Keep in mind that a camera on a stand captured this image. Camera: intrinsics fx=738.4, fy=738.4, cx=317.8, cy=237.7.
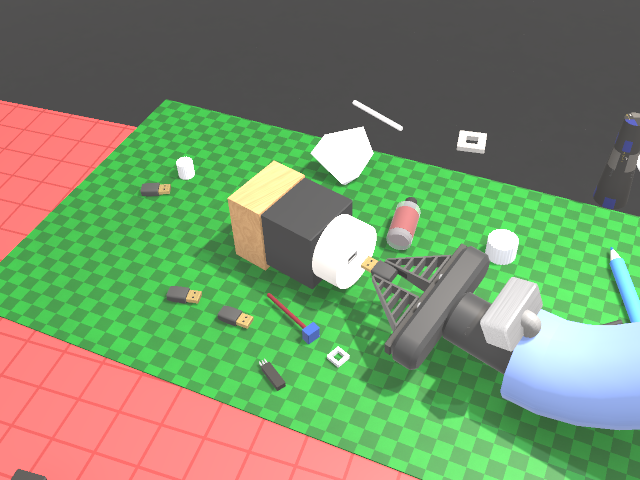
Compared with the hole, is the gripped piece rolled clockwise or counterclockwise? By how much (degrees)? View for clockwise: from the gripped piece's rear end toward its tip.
Unclear from this view: probably between 1° counterclockwise and 37° counterclockwise. A closer look or another angle would help.
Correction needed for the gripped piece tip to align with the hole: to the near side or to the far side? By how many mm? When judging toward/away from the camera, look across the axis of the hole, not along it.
Hard to tell from this view: somewhere between 4 mm to the near side and 6 mm to the far side. I'd look again from closer, or from another side.
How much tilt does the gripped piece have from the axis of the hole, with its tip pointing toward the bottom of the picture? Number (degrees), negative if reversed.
-1
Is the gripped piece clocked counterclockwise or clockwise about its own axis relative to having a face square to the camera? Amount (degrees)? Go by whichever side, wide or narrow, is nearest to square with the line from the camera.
Hard to tell from this view: probably between 59° clockwise and 24° clockwise. I'd look again from closer, or from another side.
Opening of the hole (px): x=352, y=257
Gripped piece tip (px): x=364, y=261
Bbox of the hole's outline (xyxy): [348, 251, 356, 263]
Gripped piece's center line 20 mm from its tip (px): x=383, y=271
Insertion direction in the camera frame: [-0.80, -0.41, 0.45]
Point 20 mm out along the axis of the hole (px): x=370, y=266
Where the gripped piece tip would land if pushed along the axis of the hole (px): x=352, y=255
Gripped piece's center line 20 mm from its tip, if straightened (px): x=383, y=271
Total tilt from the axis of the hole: 1°
